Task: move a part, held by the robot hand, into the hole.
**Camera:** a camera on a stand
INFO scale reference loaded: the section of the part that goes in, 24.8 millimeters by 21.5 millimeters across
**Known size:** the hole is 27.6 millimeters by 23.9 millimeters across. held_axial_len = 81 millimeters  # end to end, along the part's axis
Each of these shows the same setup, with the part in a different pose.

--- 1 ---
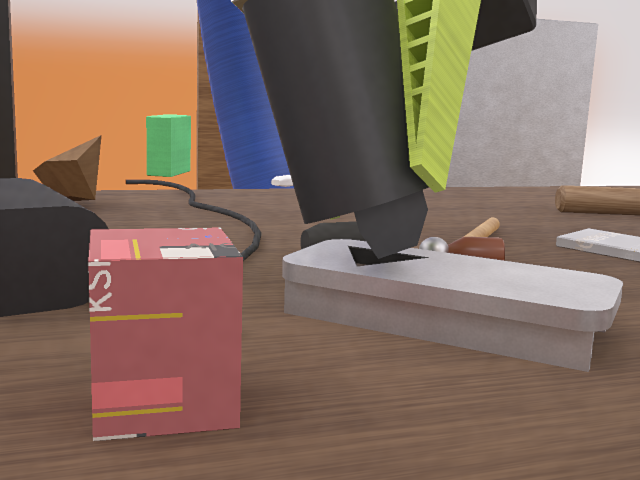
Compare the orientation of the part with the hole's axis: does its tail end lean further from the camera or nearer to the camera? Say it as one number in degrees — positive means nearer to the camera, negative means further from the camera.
-6.3

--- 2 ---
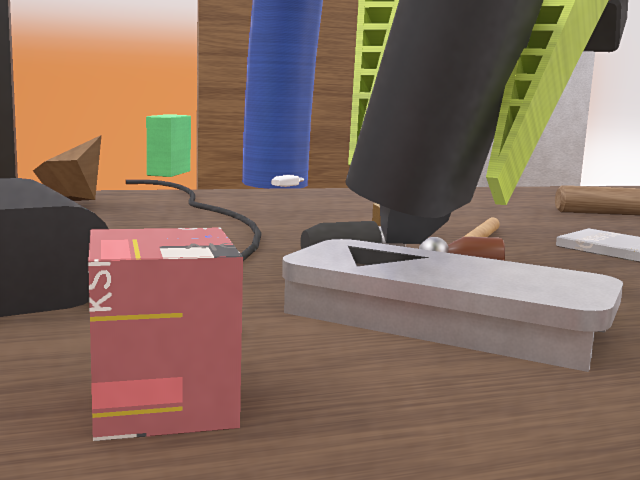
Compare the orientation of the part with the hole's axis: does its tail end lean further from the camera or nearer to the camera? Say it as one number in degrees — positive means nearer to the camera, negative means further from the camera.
7.0
